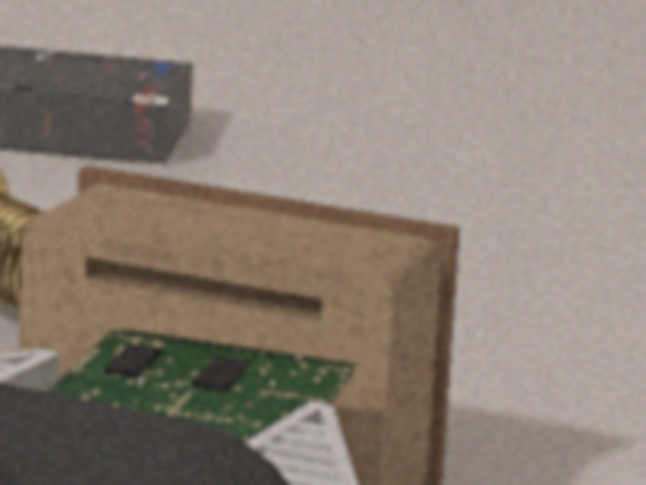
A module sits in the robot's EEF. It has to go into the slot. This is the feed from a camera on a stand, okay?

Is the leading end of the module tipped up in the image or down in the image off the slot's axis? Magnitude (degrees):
Up, 0.1 degrees

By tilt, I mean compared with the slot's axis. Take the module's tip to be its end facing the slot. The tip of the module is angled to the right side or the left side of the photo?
It is angled to the left side.

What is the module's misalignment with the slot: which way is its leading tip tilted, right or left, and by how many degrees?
Left, 6.8 degrees

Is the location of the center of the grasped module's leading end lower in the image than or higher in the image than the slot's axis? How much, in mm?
Lower, 5.7 mm

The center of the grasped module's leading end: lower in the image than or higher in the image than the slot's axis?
Lower
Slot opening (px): (201, 288)
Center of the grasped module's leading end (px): (233, 348)
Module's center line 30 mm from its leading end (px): (184, 404)
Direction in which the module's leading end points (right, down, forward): [0.31, -0.09, 0.95]
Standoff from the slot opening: 11.7 mm
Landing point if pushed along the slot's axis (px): (259, 329)
